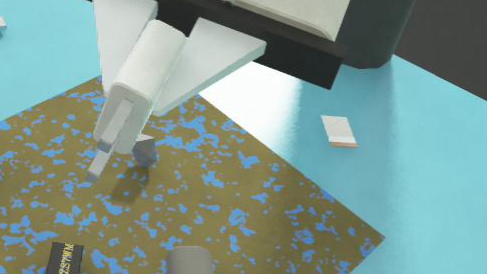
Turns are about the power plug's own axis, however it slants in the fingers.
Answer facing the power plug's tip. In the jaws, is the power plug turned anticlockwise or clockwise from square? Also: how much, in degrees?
12° clockwise

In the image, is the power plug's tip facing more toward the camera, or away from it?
Toward
